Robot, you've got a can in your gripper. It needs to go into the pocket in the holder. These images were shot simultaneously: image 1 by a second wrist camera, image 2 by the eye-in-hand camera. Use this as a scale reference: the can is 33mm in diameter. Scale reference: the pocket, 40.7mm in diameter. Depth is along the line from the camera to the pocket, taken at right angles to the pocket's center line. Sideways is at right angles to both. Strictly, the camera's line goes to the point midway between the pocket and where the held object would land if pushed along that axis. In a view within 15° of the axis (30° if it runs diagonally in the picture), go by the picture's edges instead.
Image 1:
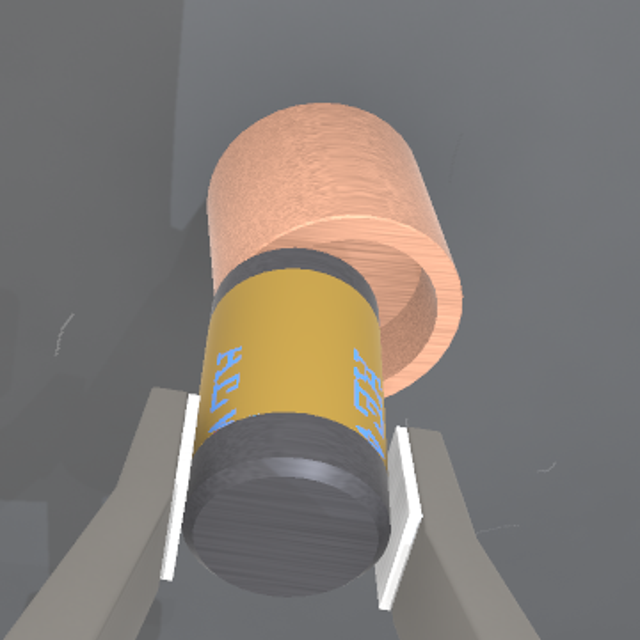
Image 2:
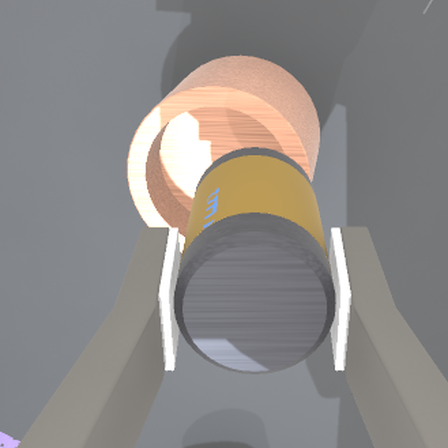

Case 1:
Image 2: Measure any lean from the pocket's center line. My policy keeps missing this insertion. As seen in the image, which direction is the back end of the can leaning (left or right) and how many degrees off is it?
Right, 7 degrees
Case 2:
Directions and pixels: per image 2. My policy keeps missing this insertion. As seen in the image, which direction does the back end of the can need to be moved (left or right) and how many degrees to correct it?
Left, 7 degrees
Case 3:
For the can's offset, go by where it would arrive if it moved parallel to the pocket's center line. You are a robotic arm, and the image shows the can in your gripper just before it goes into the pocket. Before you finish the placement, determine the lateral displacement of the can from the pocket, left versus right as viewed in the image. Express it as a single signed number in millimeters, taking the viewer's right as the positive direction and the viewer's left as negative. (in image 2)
+12.1 mm
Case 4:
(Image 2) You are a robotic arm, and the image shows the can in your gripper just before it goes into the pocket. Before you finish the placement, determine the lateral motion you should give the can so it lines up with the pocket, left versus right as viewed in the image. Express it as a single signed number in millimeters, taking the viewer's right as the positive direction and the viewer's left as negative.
-12.1 mm
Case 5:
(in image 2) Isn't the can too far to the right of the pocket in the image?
Yes
